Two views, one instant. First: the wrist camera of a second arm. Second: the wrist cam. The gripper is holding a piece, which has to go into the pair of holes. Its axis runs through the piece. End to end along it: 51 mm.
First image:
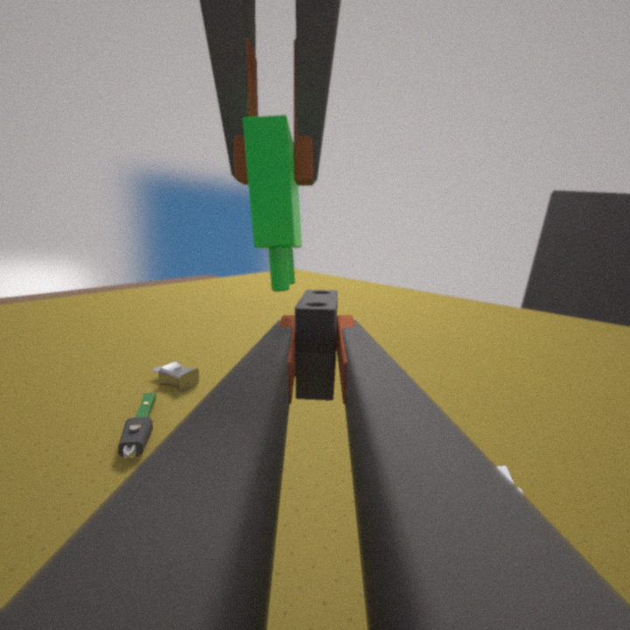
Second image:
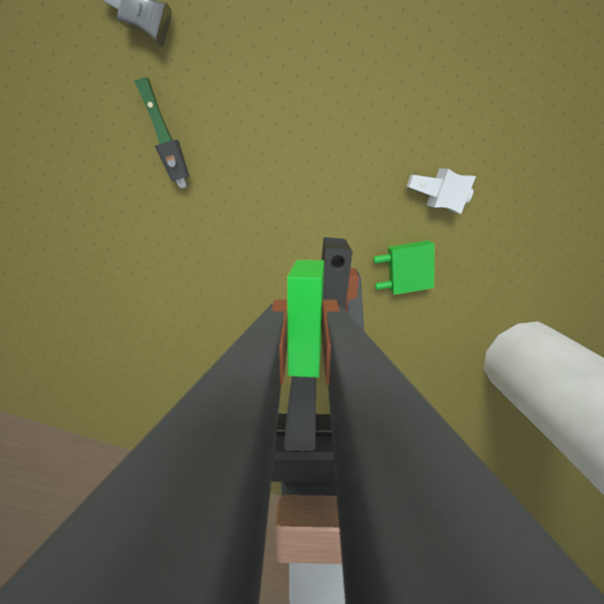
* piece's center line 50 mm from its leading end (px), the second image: [303, 329]
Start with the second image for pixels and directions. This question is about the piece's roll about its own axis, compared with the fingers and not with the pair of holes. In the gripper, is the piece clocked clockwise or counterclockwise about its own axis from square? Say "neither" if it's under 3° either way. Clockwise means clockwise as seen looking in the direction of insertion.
neither
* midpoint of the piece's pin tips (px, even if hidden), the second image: [311, 293]
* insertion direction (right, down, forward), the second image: [0.01, -0.38, 0.93]
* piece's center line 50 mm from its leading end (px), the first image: [273, 139]
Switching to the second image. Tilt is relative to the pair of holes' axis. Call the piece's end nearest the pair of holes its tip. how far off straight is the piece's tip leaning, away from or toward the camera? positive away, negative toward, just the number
+4.1°
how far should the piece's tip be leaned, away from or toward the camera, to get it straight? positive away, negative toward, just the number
-4.1°
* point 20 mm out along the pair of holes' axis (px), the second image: [338, 298]
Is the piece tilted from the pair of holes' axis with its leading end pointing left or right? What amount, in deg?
right, 3.0°
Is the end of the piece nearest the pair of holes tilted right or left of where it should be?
right
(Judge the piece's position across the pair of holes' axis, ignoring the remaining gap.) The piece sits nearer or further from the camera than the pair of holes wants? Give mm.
Further, 1.5 mm.
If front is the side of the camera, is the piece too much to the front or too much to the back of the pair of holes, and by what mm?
Too much to the back, 1.5 mm.
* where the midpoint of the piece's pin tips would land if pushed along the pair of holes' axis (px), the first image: [284, 299]
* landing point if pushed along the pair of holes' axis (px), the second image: [311, 290]
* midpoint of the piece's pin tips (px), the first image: [284, 287]
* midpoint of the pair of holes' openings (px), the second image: [335, 285]
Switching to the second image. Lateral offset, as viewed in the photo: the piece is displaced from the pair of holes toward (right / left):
Left
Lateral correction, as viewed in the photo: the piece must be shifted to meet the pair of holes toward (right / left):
Right
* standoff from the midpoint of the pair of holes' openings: 4.4 mm
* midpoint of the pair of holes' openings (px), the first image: [318, 297]
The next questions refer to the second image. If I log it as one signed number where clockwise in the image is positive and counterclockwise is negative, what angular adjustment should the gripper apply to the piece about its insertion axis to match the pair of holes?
3.7°
